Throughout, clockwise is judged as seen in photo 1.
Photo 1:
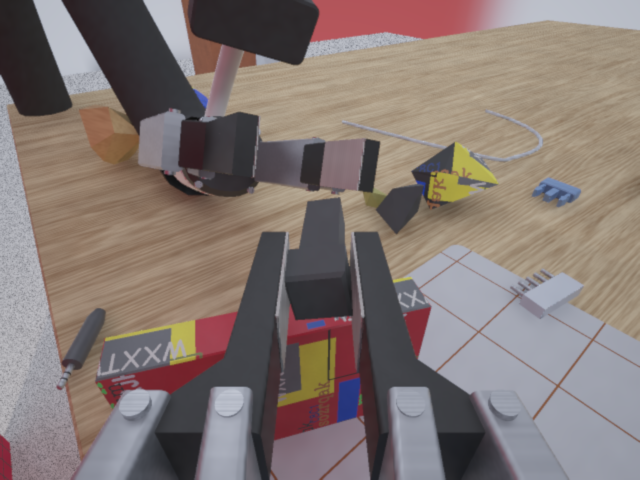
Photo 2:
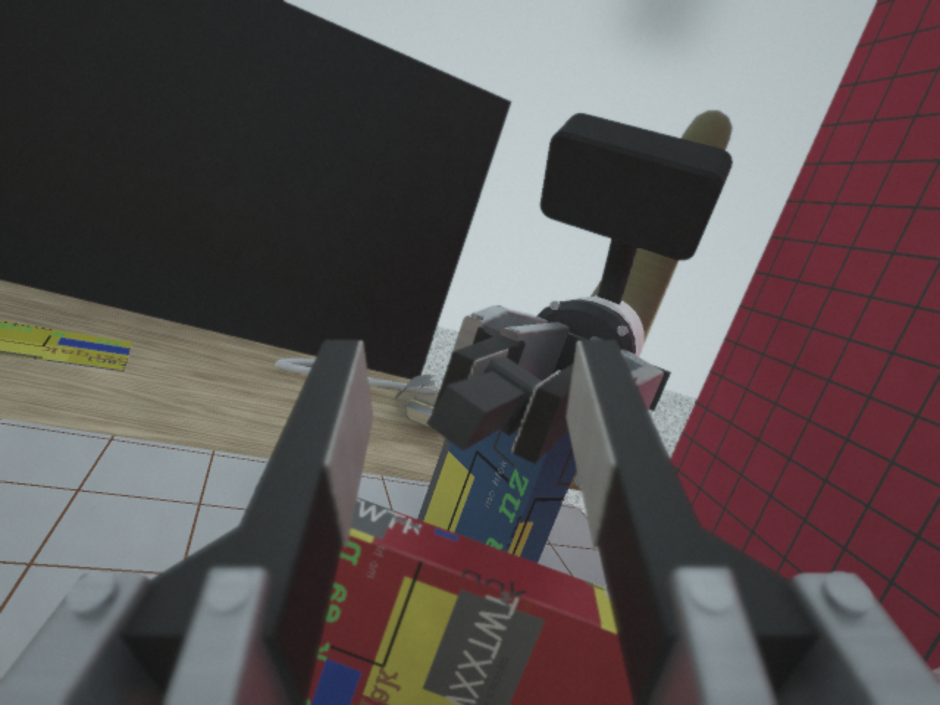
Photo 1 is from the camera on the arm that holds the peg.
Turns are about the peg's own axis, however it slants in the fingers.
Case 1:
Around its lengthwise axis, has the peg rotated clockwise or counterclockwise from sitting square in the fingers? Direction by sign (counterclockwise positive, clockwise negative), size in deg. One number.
10.3
